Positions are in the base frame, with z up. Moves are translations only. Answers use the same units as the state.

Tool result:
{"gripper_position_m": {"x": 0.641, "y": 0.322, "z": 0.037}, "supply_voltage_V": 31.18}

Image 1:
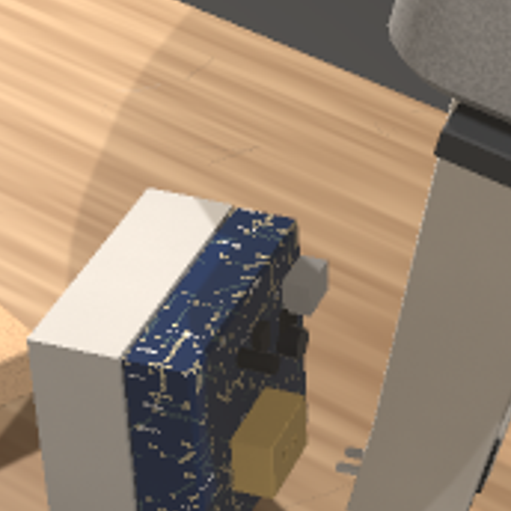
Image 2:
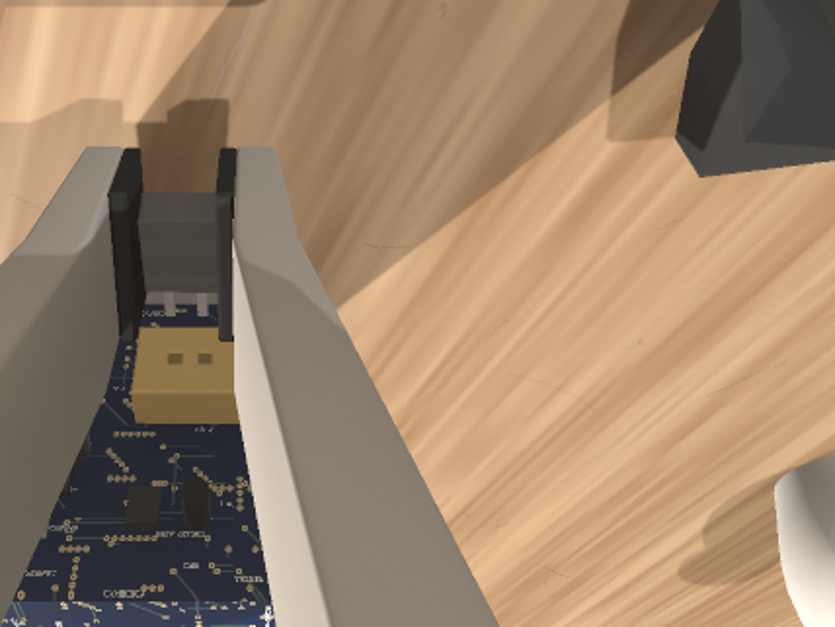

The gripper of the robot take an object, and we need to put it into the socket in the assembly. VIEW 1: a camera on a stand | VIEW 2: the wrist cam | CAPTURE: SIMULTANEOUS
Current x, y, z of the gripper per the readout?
{"x": 0.641, "y": 0.322, "z": 0.037}
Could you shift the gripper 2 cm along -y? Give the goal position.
{"x": 0.641, "y": 0.302, "z": 0.037}
